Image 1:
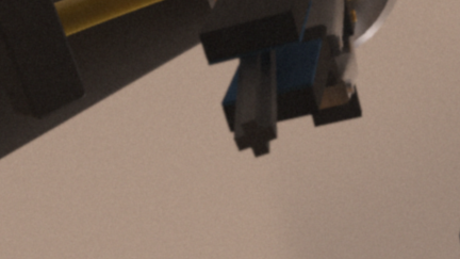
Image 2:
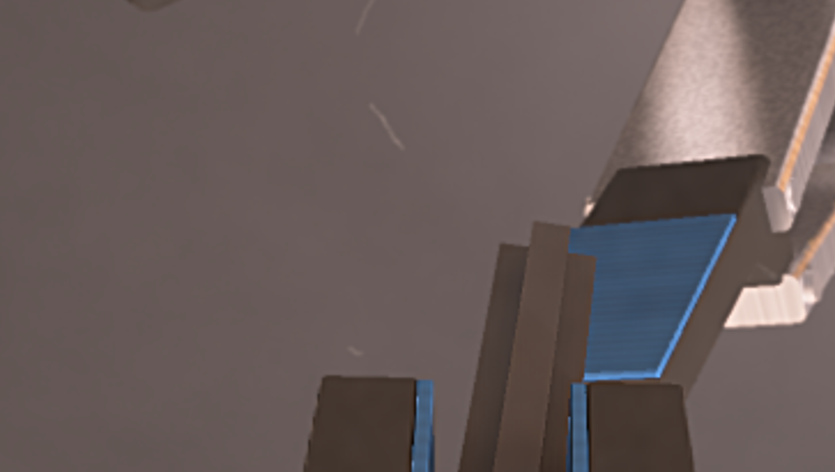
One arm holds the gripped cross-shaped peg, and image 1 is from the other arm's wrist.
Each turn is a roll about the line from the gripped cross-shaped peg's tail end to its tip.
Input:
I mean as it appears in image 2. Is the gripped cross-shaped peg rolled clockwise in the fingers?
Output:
Yes

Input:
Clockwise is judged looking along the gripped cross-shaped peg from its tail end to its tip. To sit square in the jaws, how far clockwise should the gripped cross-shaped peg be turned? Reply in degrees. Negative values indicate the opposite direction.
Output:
-5

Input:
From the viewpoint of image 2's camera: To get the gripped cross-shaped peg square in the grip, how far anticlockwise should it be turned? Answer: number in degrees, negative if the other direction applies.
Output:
5

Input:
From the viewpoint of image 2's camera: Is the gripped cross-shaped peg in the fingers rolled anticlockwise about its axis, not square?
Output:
No

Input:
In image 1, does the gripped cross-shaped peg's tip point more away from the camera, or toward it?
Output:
Toward
